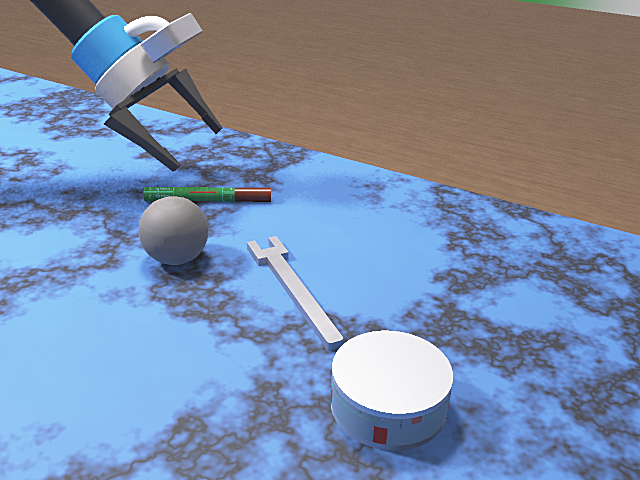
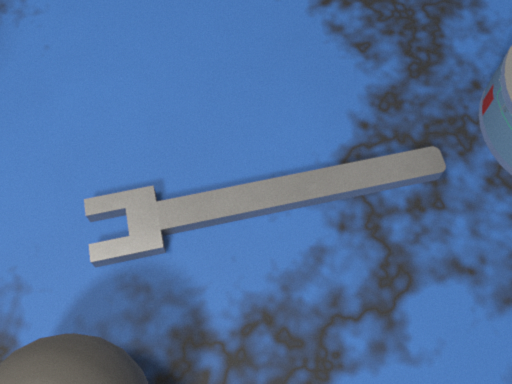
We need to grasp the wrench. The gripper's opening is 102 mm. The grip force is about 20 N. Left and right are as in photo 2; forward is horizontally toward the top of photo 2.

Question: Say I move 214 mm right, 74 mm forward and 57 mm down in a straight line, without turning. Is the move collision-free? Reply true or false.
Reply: false
